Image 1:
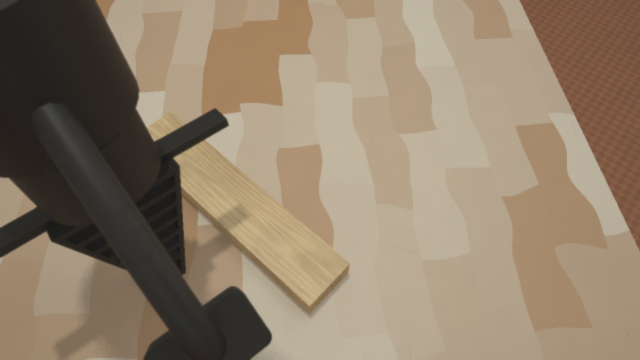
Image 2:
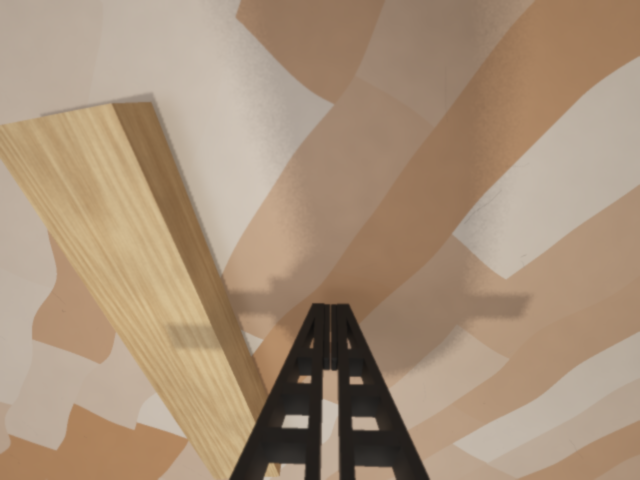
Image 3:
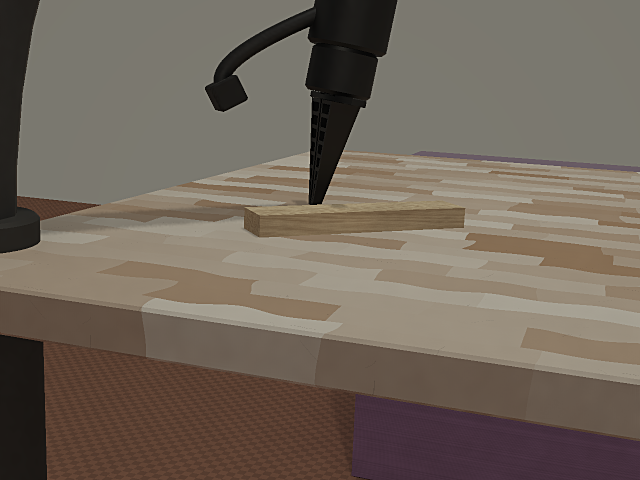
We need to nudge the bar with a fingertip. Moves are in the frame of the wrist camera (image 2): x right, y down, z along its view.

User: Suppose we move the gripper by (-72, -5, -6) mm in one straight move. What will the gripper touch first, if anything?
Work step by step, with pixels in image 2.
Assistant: Path of the gripper's tip: (330, 309) to (137, 301)
Height above the table: 9 mm to 15 mm
After 36 mm, a finger hits the bar at (211, 326).
Answer: The bar
